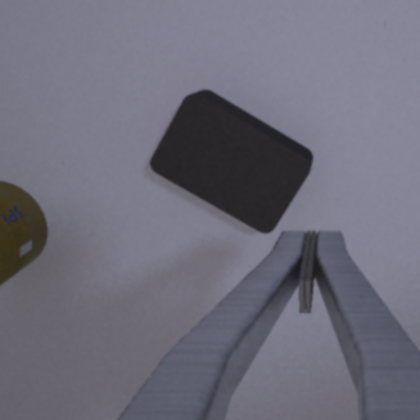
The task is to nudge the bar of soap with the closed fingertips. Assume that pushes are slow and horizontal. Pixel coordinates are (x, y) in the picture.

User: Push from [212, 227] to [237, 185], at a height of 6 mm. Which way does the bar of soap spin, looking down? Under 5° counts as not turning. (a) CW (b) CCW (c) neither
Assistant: b
